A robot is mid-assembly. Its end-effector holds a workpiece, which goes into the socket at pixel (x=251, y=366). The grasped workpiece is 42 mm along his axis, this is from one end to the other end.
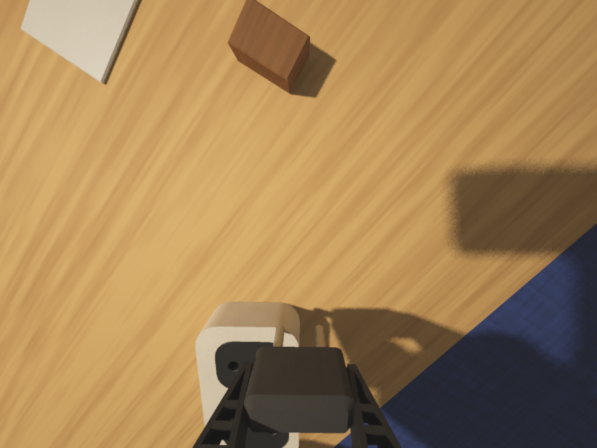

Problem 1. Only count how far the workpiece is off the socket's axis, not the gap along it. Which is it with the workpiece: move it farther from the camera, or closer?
Move it farther from the camera, 27.3 mm.
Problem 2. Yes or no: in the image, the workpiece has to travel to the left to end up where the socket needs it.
Yes
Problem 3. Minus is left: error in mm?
20.7 mm
